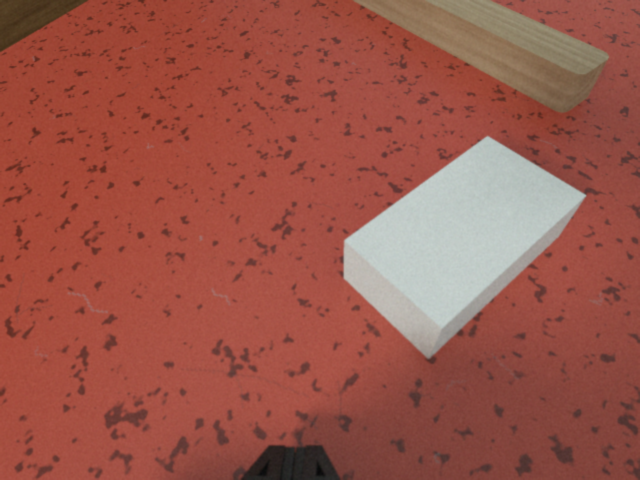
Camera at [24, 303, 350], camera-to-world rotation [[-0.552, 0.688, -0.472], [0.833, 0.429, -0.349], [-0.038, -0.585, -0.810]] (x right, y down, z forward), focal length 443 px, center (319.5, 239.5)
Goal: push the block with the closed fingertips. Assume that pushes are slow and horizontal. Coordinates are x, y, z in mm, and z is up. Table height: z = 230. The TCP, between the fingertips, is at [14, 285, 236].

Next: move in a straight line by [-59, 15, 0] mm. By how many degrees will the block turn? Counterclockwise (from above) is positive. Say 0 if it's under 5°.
16

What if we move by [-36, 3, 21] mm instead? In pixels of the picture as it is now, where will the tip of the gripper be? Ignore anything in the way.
[390, 309]

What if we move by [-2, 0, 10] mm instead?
[297, 449]
